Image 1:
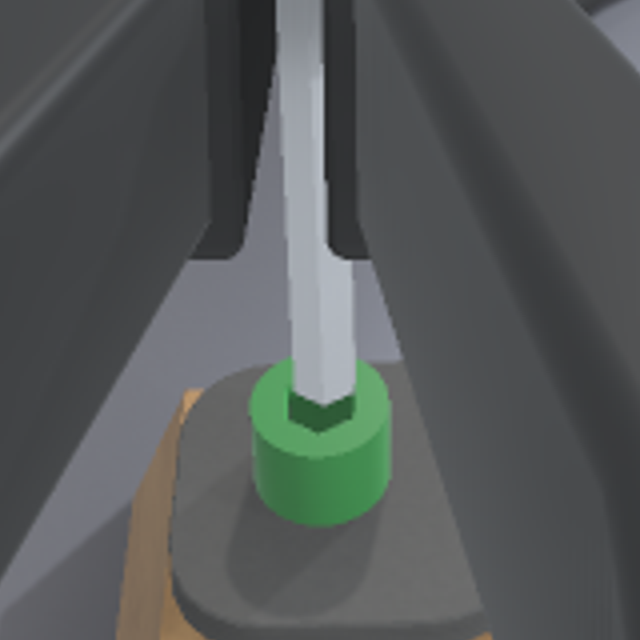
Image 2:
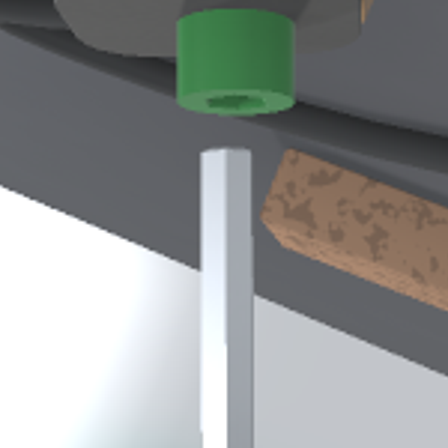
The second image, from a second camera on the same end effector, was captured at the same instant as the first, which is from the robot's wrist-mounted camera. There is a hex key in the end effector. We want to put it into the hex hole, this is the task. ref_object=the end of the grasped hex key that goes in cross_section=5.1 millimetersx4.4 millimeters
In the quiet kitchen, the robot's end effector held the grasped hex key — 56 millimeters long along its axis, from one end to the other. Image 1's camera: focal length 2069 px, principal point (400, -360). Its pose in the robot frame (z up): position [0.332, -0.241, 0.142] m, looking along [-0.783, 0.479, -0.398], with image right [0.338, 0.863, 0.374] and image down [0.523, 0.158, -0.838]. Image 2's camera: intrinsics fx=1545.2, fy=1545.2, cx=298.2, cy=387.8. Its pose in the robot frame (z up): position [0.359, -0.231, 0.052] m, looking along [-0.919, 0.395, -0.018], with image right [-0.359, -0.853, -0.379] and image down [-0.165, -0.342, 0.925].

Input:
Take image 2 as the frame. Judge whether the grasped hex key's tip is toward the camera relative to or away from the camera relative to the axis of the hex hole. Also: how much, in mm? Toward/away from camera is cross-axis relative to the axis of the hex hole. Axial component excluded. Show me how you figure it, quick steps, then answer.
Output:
Image 2: tip at (226, 151), hex hole at (236, 102)
Image 1: tip at (325, 382), hex hole at (319, 402)
Let g be the gap along the axis, d the offset away from image 2's camera, and s the offset to the right in image 2
s ≈ -0.9 mm
In image 2 it looks 4.3 mm out along the axis: 0.98 g + 0.22 d = 4.3
In image 1 it looks 1.4 mm out along the axis: 0.7 g + 0.71 d + 0.09 s = 1.4
Solving: g = 5.0 mm, d = -2.9 mm
Answer: toward, 2.9 mm
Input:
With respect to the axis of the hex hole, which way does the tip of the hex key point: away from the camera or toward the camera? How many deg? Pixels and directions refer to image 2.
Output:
0 degrees
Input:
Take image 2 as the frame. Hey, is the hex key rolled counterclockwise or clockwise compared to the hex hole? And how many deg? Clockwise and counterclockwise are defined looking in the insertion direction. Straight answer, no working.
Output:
clockwise, 1 degree
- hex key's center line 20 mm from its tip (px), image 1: (317, 171)
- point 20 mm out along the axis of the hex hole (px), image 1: (311, 198)
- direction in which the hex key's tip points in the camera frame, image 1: [0.01, 0.90, 0.44]
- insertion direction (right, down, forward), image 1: [0.01, 0.90, 0.43]
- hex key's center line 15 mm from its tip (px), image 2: (227, 318)
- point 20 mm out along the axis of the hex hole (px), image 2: (237, 320)
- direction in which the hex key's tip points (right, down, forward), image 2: [-0.01, -1.00, 0.04]
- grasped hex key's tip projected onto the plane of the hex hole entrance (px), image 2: (226, 95)
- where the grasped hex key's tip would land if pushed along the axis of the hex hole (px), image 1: (327, 432)
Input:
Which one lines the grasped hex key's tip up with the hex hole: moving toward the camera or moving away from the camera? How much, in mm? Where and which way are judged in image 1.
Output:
away, 3.0 mm
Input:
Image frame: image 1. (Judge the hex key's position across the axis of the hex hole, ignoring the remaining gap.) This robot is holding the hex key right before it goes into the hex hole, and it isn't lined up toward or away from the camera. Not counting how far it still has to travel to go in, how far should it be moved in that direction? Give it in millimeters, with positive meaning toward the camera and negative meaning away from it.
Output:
-3.0 mm
